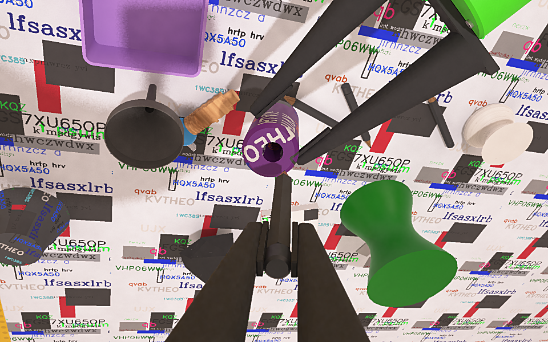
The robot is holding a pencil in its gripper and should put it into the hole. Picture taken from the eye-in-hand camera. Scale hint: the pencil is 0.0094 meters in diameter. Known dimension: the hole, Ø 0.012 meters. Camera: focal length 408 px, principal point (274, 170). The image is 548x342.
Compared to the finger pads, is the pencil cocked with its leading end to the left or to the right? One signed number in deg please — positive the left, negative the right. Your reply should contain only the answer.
0
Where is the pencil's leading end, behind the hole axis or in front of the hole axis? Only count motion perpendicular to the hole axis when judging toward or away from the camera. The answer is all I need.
Behind
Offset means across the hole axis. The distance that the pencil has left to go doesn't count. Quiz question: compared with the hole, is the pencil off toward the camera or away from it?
Away from it
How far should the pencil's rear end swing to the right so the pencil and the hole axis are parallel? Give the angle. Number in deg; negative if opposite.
0
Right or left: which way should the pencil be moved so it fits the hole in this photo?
left
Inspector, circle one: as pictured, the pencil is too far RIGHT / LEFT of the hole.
Right
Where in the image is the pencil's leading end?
(284, 171)
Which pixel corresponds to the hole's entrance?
(272, 152)
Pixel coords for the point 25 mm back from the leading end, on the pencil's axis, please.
(283, 188)
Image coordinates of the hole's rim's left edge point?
(262, 150)
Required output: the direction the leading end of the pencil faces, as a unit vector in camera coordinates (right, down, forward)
[0.05, -0.34, 0.94]
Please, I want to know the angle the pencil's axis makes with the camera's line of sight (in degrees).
20
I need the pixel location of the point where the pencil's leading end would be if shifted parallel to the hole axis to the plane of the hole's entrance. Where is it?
(284, 165)
